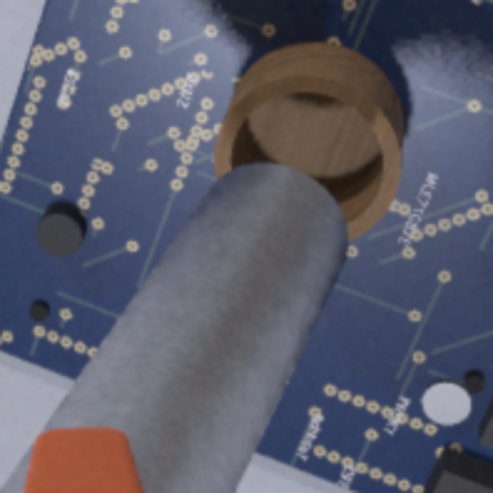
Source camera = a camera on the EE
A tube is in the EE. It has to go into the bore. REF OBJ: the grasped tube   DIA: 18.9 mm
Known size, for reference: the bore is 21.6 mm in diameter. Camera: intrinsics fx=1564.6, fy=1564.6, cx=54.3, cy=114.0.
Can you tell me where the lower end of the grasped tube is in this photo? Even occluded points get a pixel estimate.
(272, 232)

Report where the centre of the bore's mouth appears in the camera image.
(306, 164)

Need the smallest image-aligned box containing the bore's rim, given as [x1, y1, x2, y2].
[230, 92, 383, 233]

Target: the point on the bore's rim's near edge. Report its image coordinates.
(322, 94)

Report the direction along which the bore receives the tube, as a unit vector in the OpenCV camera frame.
[0.23, -0.33, 0.92]

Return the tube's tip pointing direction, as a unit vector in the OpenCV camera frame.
[0.38, -0.39, 0.84]

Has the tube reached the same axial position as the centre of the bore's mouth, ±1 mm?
no

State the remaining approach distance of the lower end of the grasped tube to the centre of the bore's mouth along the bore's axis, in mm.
32.1 mm

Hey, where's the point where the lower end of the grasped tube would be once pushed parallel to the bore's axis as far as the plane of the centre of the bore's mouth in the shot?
(295, 142)

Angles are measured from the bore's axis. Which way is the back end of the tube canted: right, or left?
It's canted left.

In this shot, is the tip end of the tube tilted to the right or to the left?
It's tilted to the right.

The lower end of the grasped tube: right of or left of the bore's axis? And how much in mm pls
2.2 mm left

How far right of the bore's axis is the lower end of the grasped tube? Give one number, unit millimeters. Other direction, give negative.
-2.2

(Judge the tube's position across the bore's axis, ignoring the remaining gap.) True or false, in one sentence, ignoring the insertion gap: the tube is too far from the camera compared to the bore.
False, it is not too far from the camera.

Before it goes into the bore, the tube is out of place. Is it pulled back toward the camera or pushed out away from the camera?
Pulled back

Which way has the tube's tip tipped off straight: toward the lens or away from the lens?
Toward the lens, by 6°.

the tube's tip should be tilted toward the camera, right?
no

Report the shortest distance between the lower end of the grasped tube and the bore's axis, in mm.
3.6
